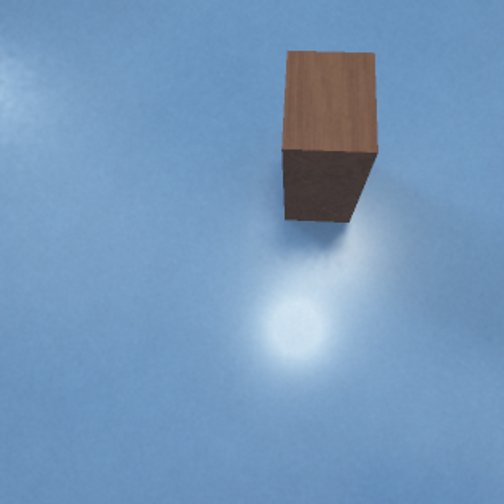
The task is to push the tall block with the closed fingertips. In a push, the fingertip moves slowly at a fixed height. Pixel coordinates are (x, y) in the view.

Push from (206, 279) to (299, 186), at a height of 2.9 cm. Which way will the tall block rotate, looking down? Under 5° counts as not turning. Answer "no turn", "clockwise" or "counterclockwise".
no turn
